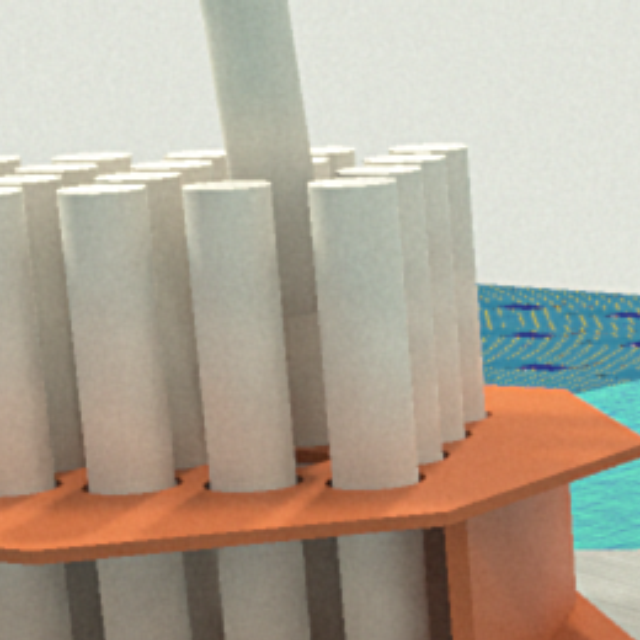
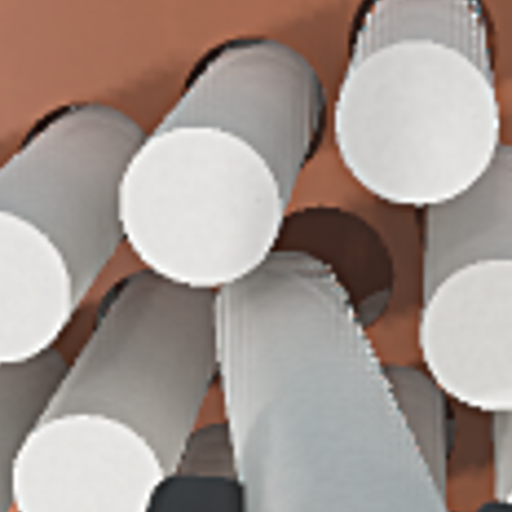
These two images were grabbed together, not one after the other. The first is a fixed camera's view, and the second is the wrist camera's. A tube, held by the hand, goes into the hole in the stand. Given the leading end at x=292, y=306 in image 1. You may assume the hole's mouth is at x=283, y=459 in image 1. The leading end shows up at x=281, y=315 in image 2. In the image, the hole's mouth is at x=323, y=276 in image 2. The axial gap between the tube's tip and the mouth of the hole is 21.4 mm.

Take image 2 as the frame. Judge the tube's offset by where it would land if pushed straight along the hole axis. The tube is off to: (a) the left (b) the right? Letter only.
a
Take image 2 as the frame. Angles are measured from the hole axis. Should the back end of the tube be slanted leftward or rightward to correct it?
It should be slanted leftward.
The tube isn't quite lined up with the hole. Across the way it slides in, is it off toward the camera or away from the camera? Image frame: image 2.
toward
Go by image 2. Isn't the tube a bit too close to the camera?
Yes
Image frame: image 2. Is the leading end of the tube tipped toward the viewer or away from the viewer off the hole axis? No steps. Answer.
Away
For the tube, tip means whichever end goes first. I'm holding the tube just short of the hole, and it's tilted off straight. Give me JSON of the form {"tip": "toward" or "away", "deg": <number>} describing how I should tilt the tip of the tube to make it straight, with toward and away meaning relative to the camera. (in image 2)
{"tip": "toward", "deg": 4}
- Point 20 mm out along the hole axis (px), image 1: x=271, y=318
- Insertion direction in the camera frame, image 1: [0.03, 0.95, 0.31]
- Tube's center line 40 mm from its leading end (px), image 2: x=328, y=469
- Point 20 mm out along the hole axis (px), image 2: x=309, y=335
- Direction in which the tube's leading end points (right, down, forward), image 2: [-0.17, -0.34, 0.92]
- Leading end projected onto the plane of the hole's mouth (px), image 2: x=299, y=253
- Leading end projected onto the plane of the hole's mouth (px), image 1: x=305, y=457
